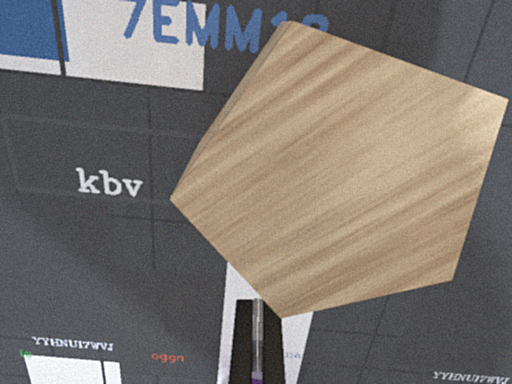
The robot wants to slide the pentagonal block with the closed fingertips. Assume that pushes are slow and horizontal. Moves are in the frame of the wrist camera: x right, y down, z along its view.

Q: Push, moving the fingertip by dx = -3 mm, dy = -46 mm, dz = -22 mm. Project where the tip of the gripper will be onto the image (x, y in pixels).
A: (246, 179)

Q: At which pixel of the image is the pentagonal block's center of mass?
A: (323, 166)

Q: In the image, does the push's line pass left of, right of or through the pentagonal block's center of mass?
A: Left of it

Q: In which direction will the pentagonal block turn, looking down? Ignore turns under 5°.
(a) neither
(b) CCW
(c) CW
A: c

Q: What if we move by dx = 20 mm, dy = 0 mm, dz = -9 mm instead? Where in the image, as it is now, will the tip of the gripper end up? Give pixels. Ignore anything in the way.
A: (320, 324)

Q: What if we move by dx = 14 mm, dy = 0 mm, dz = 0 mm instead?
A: (297, 313)

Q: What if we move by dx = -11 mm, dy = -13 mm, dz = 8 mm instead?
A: (228, 269)
